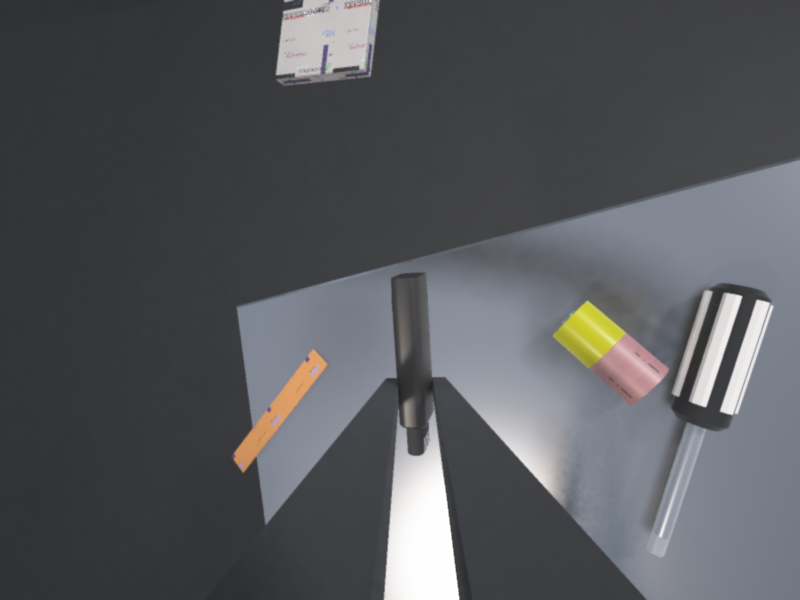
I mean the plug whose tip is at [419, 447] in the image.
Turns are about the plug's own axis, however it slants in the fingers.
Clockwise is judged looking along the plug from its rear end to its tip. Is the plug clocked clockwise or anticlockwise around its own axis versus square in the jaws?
Clockwise
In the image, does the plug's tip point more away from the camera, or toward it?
Away
